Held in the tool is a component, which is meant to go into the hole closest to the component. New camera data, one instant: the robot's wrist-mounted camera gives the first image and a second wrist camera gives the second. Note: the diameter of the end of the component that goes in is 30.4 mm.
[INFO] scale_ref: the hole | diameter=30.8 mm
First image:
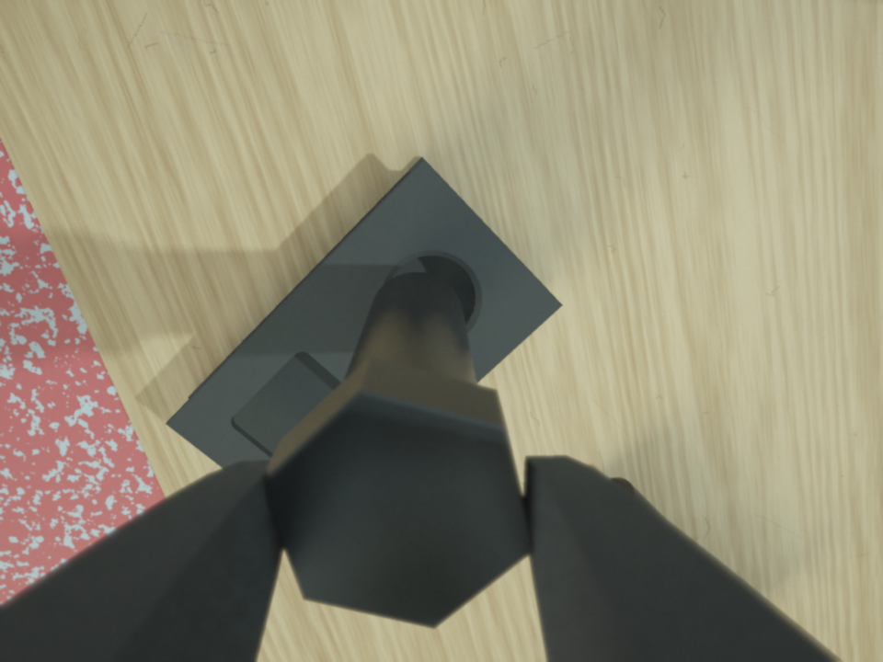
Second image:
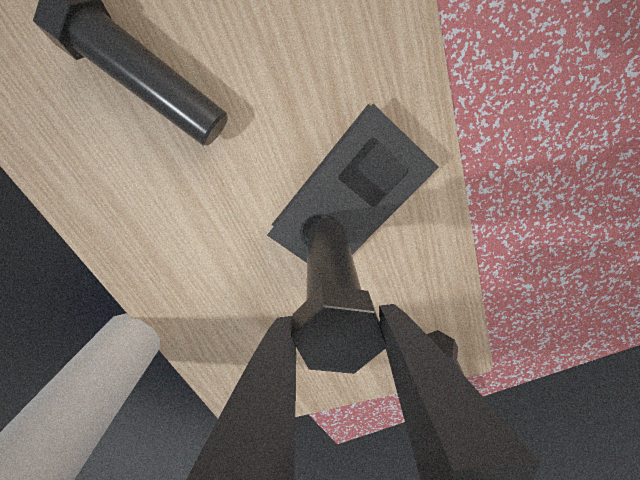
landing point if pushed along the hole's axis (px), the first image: [416, 308]
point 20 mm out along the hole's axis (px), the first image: [434, 317]
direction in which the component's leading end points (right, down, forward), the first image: [-0.02, -0.30, 0.95]
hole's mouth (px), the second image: [320, 232]
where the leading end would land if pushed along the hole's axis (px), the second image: [326, 229]
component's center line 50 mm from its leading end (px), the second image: [330, 267]
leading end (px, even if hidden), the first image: [416, 316]
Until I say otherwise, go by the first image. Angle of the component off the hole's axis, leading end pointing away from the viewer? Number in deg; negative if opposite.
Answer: 0
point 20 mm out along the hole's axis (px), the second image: [320, 243]
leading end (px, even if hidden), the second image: [326, 234]
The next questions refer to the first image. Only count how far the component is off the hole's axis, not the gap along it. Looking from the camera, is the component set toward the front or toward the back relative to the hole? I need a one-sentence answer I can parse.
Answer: It is set toward the back.
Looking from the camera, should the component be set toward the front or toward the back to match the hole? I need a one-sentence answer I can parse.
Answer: It should be set toward the front.
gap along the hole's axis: 9.8 mm
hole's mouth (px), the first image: [431, 300]
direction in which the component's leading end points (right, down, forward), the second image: [-0.03, -0.42, 0.91]
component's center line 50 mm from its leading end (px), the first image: [412, 371]
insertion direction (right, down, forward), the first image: [-0.05, -0.30, 0.95]
